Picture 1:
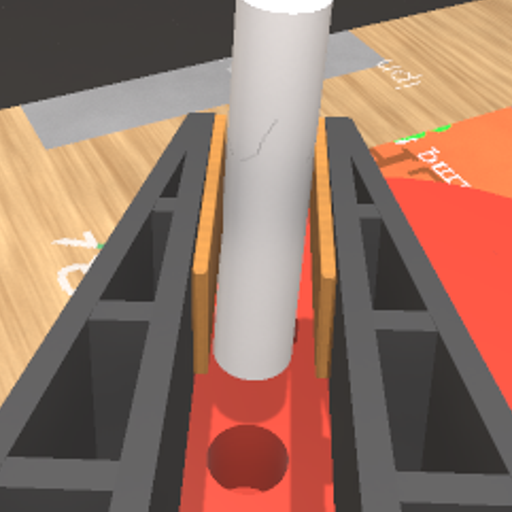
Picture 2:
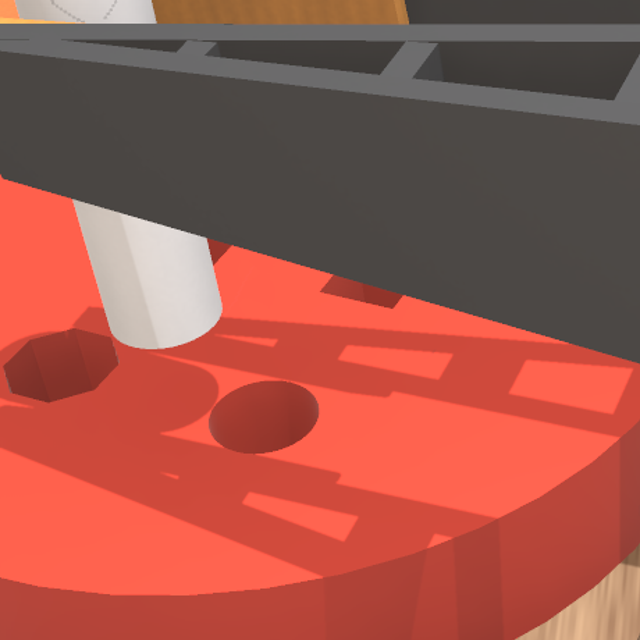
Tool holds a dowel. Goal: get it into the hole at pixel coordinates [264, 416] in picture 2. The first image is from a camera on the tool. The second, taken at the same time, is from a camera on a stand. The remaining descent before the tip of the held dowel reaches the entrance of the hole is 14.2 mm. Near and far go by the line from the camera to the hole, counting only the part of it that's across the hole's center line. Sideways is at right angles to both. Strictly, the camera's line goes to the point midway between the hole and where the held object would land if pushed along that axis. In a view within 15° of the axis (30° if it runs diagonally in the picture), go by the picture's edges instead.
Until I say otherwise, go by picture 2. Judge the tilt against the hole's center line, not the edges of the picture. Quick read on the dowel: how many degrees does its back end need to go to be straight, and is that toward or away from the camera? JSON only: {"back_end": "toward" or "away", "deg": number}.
{"back_end": "toward", "deg": 3}
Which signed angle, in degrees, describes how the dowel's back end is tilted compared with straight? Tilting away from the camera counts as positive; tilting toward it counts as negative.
+3°
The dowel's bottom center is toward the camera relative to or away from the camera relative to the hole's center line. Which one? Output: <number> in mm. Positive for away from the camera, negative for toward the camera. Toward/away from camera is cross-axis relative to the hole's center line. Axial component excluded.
+6.2
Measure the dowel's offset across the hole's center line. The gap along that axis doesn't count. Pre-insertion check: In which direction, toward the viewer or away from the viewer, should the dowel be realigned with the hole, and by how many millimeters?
Toward the viewer, 6.2 mm
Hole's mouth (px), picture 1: (247, 458)
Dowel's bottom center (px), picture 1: (252, 350)
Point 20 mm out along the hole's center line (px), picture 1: (251, 375)
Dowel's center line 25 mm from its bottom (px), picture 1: (262, 235)
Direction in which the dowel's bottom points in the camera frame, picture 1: [-0.07, 0.88, 0.46]
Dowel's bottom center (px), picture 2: (166, 315)
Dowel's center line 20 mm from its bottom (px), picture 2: (130, 176)
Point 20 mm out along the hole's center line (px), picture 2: (238, 293)
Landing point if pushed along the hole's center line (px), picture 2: (187, 400)
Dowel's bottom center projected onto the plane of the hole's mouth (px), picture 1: (249, 407)
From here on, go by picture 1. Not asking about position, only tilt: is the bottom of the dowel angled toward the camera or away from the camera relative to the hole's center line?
Toward
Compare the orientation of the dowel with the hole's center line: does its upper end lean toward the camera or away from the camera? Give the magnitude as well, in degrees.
Away, 2°
